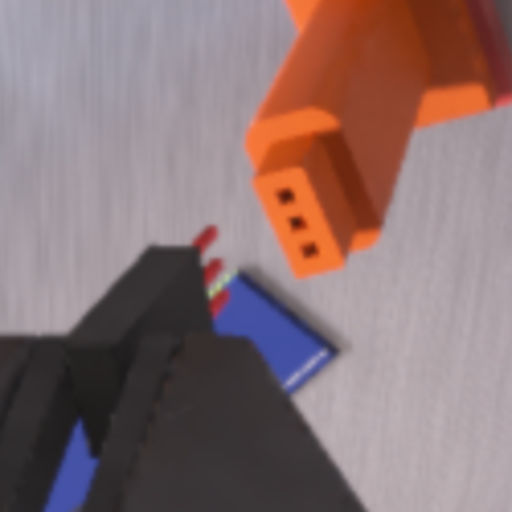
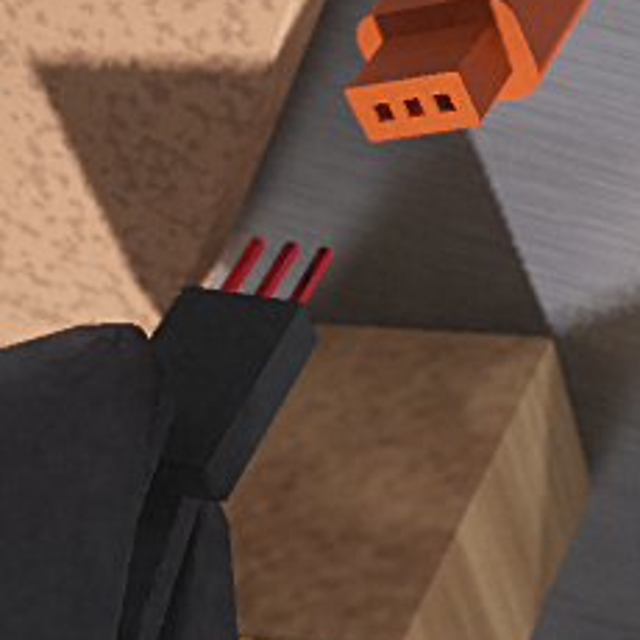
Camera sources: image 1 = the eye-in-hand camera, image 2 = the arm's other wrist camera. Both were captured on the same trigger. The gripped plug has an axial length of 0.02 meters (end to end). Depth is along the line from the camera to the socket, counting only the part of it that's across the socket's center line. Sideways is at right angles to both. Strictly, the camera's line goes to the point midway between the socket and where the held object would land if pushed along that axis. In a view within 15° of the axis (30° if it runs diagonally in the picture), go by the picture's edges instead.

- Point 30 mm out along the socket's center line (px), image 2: x=224, y=380
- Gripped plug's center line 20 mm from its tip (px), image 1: x=102, y=402
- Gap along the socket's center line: 13.7 mm
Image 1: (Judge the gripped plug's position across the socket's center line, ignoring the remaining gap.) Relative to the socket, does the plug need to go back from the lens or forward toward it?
Back from the lens, 2.0 mm.
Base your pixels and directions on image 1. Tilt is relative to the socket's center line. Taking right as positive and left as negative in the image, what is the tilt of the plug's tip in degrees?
7.4°
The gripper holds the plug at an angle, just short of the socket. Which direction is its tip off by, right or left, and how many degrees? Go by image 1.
Right, 7.4 degrees
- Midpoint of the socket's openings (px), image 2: x=412, y=107
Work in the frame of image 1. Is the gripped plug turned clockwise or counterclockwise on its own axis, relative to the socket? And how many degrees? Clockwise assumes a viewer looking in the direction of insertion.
Clockwise, 14.4 degrees
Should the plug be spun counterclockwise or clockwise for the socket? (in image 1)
Counterclockwise
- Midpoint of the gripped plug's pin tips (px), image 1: x=218, y=262
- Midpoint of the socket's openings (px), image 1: x=298, y=224
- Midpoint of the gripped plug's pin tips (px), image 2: x=292, y=246
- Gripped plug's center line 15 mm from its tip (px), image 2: x=191, y=411
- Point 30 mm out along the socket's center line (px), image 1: x=213, y=431
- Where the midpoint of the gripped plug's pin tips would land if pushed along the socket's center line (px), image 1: x=257, y=181
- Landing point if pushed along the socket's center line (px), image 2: x=371, y=135
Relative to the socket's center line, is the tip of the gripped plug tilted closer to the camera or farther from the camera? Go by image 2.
Closer
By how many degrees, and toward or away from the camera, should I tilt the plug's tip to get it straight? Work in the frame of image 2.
7.1 degrees, away from the camera.
